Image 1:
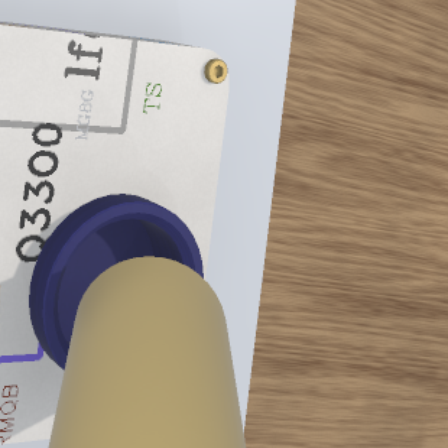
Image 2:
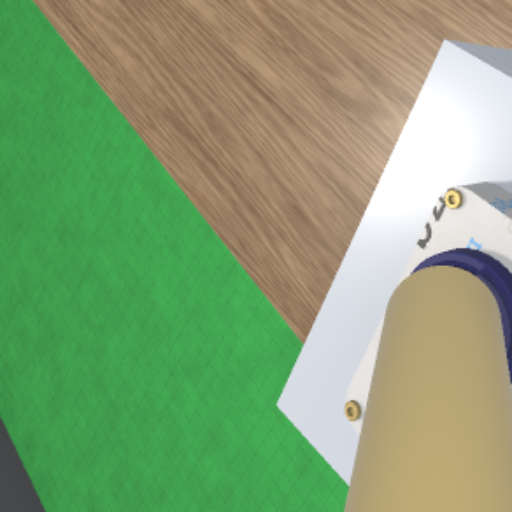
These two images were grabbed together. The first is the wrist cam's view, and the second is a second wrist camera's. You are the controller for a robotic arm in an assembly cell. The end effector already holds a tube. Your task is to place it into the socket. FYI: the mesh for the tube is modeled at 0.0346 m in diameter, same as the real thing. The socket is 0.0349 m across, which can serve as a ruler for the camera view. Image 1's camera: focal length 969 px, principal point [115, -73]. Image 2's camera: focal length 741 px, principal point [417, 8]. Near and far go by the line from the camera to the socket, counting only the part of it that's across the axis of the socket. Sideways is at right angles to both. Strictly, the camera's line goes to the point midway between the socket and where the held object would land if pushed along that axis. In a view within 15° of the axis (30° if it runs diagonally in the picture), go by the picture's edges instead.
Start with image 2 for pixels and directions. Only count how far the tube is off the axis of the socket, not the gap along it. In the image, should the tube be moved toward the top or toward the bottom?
Bottom
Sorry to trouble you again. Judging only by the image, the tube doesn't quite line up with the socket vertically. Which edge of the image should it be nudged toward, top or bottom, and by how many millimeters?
Bottom, 2.2 mm
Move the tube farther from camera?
Yes
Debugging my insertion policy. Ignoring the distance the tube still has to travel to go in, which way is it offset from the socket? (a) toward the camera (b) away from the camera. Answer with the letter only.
a
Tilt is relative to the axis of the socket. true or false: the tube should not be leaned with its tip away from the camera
true
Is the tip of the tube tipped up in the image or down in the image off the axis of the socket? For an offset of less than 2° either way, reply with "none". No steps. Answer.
up
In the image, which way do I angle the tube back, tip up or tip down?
Tip down
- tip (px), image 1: [150, 332]
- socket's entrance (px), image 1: [127, 295]
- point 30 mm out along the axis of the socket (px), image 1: [198, 342]
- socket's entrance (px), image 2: [456, 325]
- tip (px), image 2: [442, 323]
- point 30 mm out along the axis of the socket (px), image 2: [402, 351]
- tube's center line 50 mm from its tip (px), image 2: [440, 420]
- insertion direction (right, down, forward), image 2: [0.55, 0.12, 0.83]
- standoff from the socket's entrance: 12.0 mm
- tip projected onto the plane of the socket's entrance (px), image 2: [462, 314]
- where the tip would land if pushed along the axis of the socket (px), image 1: [124, 313]
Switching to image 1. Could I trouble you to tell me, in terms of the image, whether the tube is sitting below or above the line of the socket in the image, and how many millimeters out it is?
Below, 3.9 mm
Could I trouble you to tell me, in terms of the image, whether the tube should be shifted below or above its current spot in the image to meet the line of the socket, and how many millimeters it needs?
Above, 3.9 mm
